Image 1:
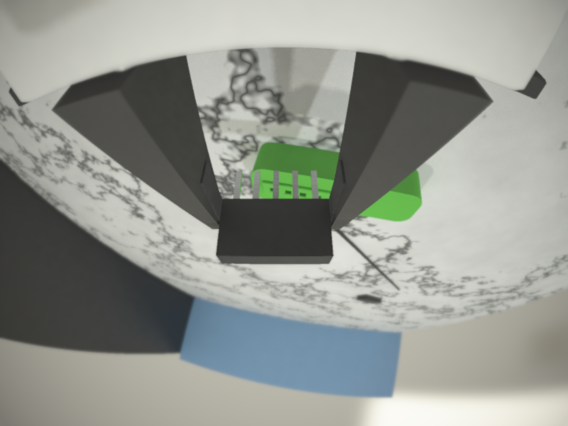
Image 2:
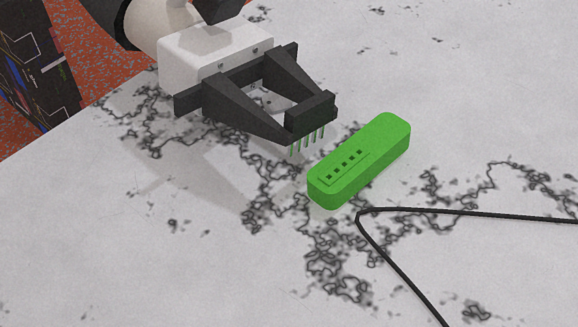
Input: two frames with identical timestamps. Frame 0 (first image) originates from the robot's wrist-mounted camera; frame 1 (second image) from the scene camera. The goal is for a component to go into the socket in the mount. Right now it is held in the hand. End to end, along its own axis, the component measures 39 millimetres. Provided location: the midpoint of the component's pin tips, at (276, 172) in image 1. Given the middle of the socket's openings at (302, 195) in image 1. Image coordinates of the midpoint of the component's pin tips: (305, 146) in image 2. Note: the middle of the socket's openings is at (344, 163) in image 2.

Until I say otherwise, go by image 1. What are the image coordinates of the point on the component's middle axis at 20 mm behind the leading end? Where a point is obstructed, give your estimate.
(275, 213)
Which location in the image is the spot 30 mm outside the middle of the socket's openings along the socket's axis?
(292, 247)
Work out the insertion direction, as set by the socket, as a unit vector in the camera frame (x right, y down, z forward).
[0.19, -0.87, 0.46]
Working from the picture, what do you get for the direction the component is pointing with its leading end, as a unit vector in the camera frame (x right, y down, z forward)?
[0.00, -0.88, 0.48]
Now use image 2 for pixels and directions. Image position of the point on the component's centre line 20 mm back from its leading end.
(308, 124)
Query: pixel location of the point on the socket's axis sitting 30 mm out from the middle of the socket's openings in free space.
(344, 135)
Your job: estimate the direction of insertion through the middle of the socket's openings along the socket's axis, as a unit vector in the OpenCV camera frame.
[0.06, 0.65, 0.76]
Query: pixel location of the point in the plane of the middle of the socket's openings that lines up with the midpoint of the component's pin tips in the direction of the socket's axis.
(305, 153)
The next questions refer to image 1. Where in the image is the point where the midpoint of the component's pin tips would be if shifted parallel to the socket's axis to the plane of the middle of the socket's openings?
(279, 158)
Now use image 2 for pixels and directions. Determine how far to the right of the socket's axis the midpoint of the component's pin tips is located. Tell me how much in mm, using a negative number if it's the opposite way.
-27.6
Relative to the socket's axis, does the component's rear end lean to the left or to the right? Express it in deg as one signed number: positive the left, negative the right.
-7.4
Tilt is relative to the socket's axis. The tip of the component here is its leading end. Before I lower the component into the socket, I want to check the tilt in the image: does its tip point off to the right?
No
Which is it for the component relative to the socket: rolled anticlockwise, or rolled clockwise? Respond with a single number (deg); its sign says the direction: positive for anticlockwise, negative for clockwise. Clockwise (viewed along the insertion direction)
0.0
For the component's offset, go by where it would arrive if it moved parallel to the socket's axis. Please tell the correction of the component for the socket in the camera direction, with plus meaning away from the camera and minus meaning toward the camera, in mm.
-10.6 mm
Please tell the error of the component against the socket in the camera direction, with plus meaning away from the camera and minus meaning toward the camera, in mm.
+10.6 mm
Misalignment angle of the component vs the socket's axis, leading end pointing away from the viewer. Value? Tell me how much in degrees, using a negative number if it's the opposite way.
-8.1
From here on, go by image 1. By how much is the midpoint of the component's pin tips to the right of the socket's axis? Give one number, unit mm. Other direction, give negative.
-14.5
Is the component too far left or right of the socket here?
left
